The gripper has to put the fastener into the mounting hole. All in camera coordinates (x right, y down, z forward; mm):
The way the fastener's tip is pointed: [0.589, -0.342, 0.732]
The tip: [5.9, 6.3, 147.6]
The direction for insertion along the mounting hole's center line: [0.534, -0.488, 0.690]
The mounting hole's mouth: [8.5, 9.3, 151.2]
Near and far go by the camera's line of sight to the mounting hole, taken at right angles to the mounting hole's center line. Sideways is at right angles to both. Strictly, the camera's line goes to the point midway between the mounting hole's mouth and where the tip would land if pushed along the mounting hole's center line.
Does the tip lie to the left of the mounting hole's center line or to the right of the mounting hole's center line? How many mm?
Left, 4 mm

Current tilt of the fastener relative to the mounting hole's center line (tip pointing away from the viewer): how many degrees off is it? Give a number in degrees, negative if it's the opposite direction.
5

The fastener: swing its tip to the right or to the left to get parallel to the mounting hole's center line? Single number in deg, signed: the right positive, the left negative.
-8

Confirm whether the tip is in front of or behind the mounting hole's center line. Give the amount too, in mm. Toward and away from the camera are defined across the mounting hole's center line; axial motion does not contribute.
In front, 3 mm
